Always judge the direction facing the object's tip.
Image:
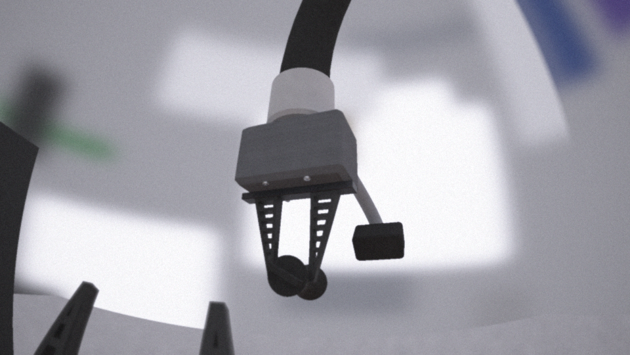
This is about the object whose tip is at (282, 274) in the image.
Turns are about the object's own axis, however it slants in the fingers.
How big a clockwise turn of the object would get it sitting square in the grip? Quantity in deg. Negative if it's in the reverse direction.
-28
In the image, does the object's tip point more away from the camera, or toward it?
Toward
